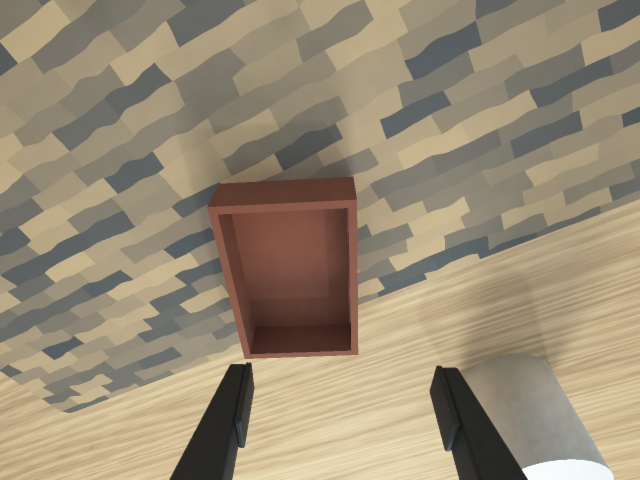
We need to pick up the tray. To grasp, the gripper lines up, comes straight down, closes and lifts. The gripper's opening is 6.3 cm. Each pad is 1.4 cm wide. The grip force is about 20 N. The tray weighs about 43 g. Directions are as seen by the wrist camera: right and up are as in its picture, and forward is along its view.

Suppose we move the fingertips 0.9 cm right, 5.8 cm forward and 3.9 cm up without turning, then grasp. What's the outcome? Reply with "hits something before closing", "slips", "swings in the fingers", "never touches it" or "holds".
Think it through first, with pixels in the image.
Open fingertips: (291, 256) and (417, 258)
Their height above the table: 2.1 cm
Way in: clear.
The fingers overlap it by 0.4 cm from their tips.
Width at the pads: 0.4 cm
Once gripped, the pads press on it head-on.
Weight: about 43 g
Center of mass: (294, 271), 3.6 cm horizontally from the middle of where it's gripped
The pads can hold that.
Answer: holds

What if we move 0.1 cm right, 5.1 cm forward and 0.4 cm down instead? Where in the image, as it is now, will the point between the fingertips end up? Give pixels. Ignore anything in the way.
(337, 348)

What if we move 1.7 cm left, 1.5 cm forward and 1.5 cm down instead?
(297, 401)
